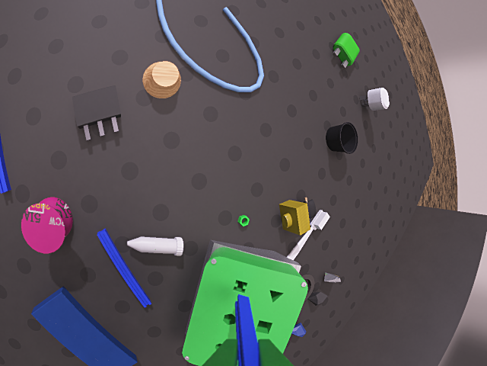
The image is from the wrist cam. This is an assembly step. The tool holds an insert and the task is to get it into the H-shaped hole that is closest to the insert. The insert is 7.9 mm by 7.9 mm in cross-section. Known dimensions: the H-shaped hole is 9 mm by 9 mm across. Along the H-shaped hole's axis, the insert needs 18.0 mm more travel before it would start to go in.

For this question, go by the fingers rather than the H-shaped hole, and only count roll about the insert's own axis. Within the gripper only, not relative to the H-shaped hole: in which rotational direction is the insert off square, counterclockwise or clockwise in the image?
Clockwise
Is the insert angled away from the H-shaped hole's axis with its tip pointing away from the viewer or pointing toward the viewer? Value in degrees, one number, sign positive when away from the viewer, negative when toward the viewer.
-1.0
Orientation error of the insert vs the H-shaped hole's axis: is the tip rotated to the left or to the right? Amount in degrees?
left, 2.5°
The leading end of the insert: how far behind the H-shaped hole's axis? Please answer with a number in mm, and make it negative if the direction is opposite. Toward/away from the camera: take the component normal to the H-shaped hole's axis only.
4.0
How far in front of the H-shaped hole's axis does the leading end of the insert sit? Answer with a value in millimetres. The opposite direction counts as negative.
-4.0
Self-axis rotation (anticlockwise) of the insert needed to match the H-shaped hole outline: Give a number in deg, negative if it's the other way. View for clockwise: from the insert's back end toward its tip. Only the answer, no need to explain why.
3.1
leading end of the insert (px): (241, 300)
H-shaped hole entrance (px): (240, 286)
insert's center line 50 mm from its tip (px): (246, 337)
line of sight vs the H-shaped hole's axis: 20.2°
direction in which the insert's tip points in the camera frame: [-0.07, 0.07, 1.00]
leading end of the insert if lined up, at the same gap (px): (240, 295)
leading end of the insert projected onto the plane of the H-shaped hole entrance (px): (241, 291)
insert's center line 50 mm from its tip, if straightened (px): (241, 336)
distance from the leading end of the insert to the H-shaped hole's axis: 4.2 mm
